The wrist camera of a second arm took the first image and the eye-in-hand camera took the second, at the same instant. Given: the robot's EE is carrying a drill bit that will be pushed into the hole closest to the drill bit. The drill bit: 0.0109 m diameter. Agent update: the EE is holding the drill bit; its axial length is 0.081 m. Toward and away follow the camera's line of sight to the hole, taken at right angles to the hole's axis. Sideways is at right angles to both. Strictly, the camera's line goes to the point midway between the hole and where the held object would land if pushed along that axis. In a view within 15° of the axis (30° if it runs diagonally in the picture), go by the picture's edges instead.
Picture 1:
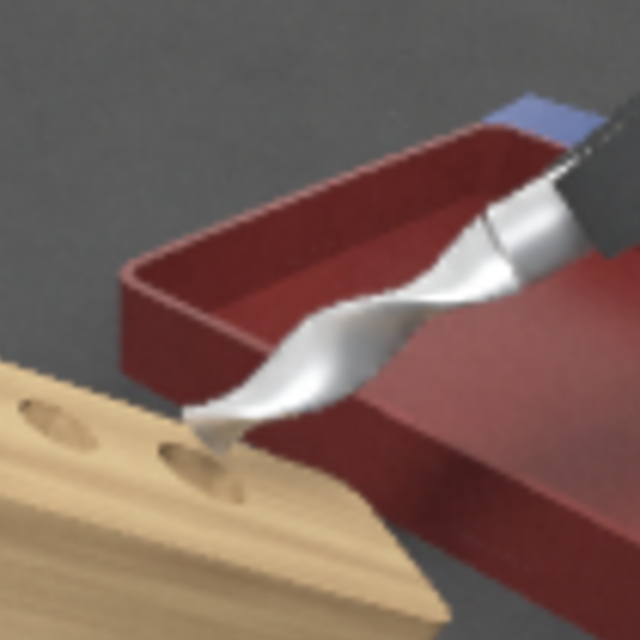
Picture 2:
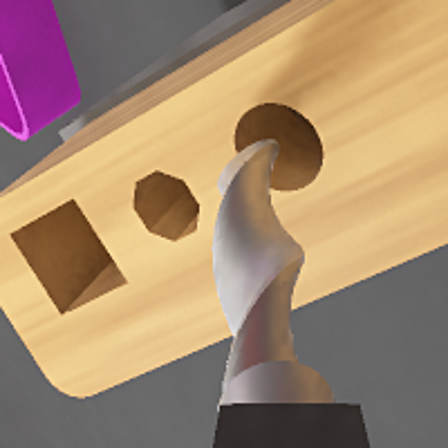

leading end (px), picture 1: (204, 433)
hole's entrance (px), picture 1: (202, 472)
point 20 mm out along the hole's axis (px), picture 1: (281, 346)
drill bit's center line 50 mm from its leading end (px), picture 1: (537, 232)
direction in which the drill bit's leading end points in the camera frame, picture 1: [-0.83, 0.46, 0.30]
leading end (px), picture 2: (248, 166)
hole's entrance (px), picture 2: (278, 147)
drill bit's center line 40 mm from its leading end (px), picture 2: (271, 367)
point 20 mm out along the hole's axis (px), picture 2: (221, 219)
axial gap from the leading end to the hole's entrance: 5.0 mm
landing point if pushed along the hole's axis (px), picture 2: (261, 150)
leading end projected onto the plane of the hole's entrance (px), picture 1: (185, 464)
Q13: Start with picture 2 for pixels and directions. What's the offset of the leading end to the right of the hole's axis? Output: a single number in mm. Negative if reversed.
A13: -1.6
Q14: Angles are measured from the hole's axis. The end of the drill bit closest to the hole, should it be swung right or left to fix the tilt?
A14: It should be swung right.
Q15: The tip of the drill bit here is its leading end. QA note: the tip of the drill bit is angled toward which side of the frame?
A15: Left
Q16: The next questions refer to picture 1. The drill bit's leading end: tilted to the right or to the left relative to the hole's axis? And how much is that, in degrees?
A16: left, 26°
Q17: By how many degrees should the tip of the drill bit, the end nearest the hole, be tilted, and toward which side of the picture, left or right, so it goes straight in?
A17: 26° to the right
